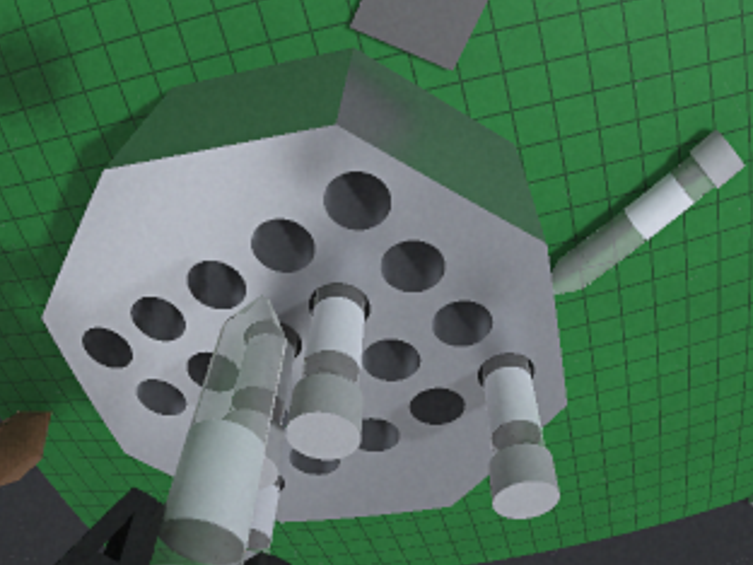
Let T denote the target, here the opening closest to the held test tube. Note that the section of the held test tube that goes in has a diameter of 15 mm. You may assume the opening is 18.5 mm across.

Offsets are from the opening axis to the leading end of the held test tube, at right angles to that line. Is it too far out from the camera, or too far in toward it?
Too far in toward the camera, 5.2 mm.
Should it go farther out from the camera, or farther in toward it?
Farther out from the camera, 5.2 mm.
